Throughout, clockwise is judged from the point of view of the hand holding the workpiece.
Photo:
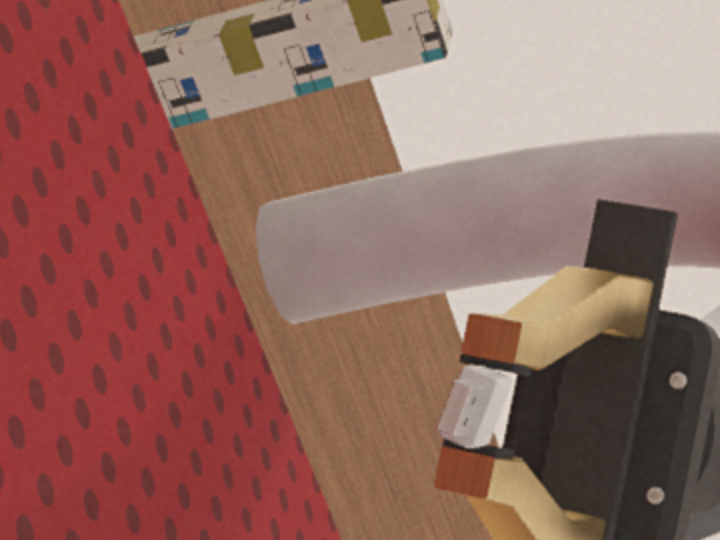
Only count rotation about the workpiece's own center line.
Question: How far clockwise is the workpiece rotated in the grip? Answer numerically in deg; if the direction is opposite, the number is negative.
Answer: -11
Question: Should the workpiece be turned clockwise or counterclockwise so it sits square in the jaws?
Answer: clockwise
